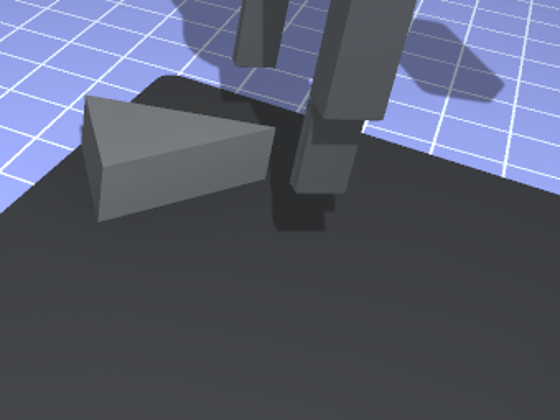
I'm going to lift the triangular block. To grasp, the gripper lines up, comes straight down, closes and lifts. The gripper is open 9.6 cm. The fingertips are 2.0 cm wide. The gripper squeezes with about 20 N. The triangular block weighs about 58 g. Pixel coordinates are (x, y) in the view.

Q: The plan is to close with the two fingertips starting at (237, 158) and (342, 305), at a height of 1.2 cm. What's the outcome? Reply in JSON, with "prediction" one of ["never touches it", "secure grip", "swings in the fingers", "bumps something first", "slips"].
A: {"prediction": "bumps something first"}
